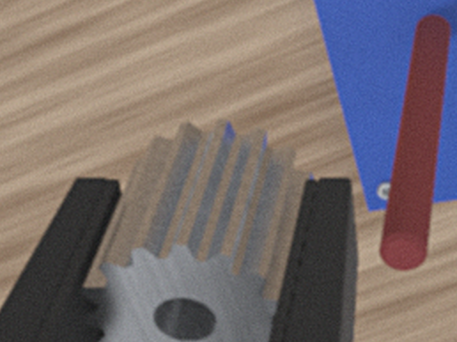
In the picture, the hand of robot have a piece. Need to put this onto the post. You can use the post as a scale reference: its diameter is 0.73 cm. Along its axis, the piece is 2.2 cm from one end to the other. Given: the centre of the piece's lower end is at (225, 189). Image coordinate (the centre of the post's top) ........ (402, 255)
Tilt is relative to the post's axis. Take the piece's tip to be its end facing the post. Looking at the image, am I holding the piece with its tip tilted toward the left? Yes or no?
Yes
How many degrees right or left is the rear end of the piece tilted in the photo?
2° right.
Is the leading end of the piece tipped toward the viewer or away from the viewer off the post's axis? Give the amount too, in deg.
6° toward
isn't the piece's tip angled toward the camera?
yes
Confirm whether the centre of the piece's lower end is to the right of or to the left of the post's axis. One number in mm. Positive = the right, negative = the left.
-26.8
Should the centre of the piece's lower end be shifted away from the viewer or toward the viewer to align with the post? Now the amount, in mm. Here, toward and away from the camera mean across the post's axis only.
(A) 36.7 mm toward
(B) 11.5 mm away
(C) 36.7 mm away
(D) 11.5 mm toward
B
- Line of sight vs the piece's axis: 45°
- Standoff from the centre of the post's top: 8.1 mm
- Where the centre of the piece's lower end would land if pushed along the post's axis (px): (238, 155)
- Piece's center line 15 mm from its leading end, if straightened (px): (197, 263)
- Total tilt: 6°
